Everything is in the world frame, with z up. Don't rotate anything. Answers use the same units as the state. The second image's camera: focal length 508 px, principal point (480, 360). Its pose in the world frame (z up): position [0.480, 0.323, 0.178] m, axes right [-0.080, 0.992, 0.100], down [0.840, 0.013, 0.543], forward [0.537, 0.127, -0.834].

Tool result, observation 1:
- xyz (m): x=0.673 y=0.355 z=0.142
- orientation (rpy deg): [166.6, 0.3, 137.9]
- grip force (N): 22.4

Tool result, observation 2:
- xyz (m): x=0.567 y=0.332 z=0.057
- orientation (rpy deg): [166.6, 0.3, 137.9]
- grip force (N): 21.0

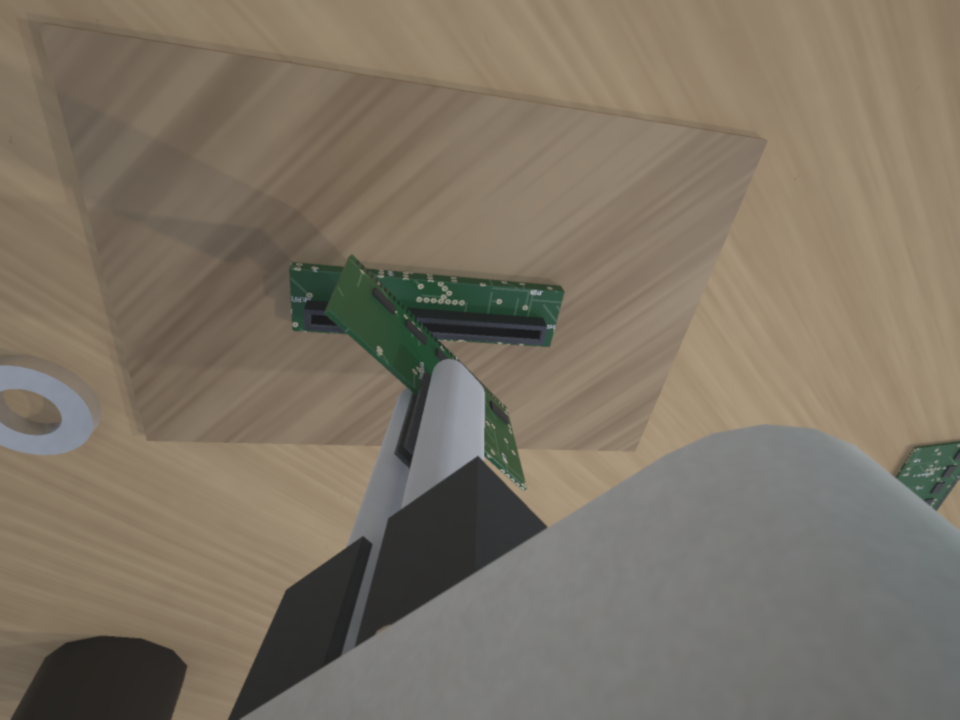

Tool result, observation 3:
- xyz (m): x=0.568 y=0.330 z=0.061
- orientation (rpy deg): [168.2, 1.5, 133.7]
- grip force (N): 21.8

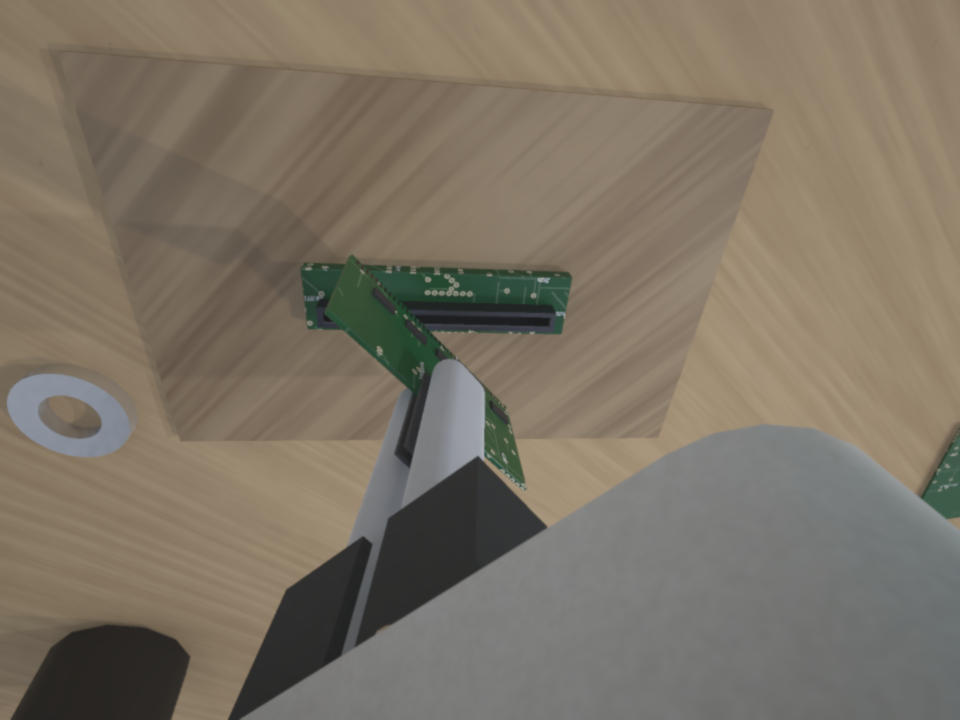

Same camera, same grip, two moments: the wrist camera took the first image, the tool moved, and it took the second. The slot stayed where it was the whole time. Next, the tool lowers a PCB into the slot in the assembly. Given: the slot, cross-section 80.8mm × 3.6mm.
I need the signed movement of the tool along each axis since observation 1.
x=-0.105 y=-0.025 z=-0.081
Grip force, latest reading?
21.8 N
